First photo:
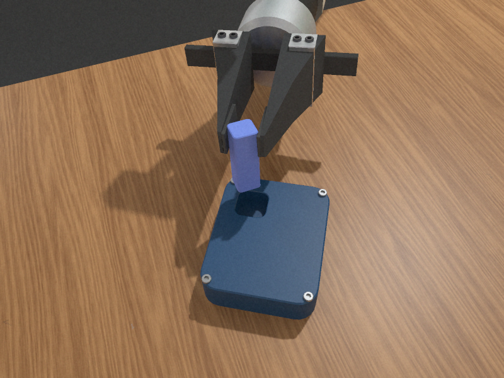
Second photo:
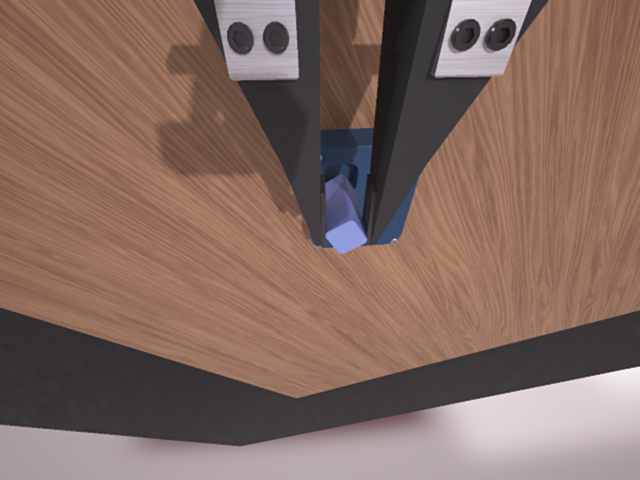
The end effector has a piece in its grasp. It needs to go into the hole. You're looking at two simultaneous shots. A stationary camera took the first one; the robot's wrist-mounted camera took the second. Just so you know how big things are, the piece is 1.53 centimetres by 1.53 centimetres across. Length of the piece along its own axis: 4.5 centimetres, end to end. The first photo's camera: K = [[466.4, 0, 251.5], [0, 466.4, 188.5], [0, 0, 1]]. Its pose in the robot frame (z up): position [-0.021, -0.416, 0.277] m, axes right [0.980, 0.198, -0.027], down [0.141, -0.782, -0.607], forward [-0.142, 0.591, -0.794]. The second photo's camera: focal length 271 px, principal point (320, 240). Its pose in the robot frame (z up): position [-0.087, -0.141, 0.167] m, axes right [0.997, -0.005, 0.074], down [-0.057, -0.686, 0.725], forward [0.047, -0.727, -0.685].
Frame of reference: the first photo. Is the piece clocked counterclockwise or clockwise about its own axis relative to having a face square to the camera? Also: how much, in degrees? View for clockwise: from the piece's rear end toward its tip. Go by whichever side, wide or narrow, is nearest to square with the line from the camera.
counterclockwise, 17°
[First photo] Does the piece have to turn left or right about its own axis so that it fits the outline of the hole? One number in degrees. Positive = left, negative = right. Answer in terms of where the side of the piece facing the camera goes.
32
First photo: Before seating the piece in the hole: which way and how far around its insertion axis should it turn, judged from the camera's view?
clockwise 32°
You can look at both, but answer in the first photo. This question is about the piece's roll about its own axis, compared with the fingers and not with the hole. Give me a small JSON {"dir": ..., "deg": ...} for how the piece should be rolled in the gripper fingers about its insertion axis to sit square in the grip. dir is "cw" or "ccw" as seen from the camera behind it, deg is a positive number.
{"dir": "cw", "deg": 32}
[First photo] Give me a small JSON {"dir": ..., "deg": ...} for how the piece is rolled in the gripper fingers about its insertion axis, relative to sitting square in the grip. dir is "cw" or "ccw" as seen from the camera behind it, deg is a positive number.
{"dir": "ccw", "deg": 32}
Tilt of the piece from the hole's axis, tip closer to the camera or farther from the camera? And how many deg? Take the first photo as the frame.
closer, 7°
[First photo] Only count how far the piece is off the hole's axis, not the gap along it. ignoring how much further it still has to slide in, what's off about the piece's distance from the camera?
it's too far
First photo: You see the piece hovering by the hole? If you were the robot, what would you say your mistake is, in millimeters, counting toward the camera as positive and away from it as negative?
-5.3 mm
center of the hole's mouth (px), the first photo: (251, 203)
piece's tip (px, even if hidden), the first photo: (246, 182)
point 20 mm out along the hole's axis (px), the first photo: (251, 185)
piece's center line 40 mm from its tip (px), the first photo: (242, 134)
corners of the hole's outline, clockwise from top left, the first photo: (240, 189), (269, 193), (264, 218), (233, 213)
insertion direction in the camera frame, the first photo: [0.03, 0.61, 0.79]
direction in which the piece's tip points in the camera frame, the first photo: [0.04, 0.70, 0.71]
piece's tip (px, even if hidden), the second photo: (338, 189)
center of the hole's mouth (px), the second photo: (341, 179)
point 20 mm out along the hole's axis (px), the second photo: (345, 199)
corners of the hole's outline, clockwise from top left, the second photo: (325, 165), (359, 164), (356, 192), (325, 193)
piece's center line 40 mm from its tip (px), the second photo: (345, 232)
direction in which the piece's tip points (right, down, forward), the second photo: [-0.03, -0.64, 0.77]
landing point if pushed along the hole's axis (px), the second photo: (335, 173)
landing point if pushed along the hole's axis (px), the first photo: (247, 197)
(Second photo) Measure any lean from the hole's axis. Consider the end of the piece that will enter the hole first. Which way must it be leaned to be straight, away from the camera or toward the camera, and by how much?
Toward the camera, 7°
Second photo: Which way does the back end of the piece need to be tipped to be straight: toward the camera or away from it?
The back end needs to be tipped away from the camera.
